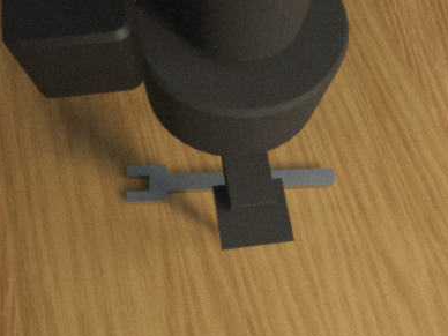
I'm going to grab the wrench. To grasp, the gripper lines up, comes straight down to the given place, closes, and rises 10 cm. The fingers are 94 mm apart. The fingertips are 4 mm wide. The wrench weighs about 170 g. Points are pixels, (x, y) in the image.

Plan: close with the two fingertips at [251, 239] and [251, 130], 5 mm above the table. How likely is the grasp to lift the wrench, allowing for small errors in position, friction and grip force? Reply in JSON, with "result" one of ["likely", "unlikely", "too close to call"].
{"result": "likely"}
